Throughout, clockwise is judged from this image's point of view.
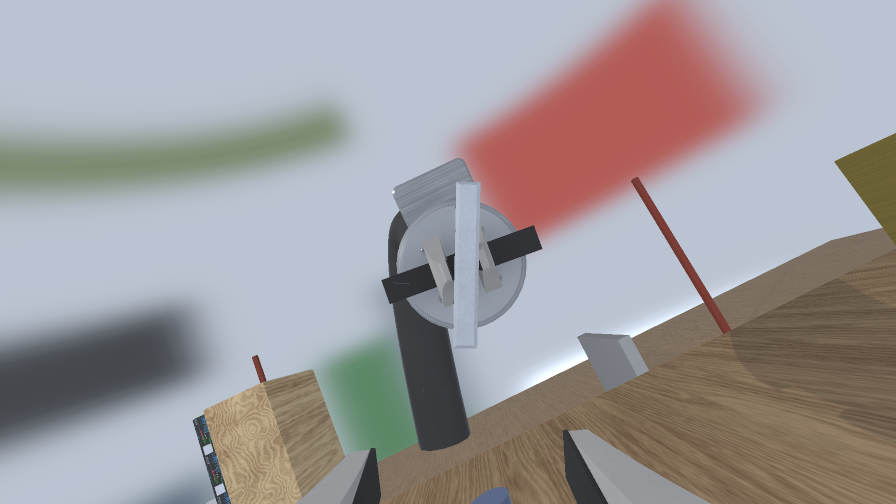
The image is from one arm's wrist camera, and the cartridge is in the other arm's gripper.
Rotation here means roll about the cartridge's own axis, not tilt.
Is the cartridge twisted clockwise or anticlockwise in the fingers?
Clockwise
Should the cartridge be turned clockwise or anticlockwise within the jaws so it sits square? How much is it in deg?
Anticlockwise, 21°
